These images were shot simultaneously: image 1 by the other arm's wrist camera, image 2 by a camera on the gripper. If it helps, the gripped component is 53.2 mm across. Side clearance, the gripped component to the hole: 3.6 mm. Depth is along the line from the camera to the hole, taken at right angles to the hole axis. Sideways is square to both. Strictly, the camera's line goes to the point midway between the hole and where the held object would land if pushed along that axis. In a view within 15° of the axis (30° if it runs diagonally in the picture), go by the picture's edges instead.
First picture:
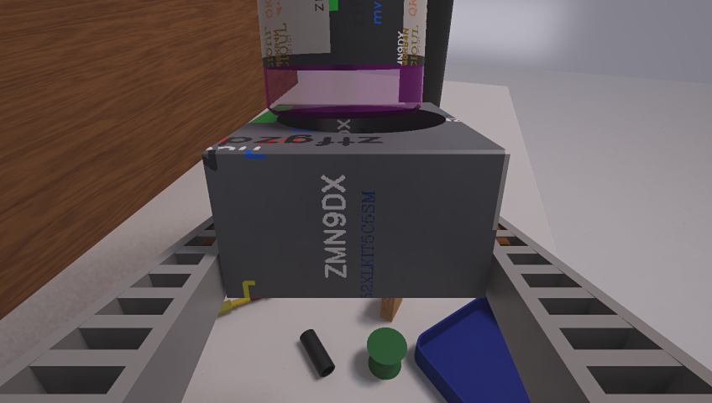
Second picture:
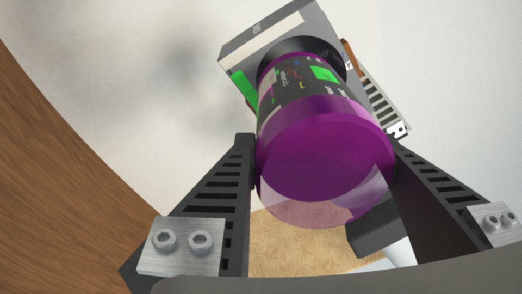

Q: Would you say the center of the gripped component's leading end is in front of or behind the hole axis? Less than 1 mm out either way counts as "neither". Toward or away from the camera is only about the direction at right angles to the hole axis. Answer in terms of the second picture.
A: Behind
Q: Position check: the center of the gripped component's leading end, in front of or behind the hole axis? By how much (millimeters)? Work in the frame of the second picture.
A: Behind, 4.4 mm
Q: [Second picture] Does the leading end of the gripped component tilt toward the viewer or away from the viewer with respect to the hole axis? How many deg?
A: Away, 4 degrees
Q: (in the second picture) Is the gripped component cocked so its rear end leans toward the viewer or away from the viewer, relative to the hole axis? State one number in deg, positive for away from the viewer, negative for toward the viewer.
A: -4
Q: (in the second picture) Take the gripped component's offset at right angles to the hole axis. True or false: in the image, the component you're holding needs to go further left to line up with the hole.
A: False
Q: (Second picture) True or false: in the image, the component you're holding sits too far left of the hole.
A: True
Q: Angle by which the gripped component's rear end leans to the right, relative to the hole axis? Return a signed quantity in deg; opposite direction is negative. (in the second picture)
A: -1
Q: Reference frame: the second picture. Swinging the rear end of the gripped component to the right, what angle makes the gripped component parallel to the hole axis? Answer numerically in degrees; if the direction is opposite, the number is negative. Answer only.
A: 1
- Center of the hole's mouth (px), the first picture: (361, 116)
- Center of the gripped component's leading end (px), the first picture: (344, 111)
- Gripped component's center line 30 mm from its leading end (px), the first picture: (342, 16)
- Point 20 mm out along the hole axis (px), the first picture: (361, 56)
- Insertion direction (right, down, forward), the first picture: [0.00, 0.92, 0.39]
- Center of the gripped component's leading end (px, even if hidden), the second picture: (298, 90)
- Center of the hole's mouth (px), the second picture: (302, 80)
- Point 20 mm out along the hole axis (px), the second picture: (308, 92)
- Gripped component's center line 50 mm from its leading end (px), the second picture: (310, 125)
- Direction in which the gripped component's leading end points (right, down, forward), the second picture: [0.00, -0.52, 0.86]
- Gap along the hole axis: 2.2 mm
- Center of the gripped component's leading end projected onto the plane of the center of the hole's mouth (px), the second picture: (297, 89)
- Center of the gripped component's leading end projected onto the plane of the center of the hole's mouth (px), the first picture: (344, 118)
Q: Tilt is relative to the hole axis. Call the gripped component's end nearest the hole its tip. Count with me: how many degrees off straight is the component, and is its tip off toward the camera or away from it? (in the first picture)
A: 4 degrees, toward the camera.
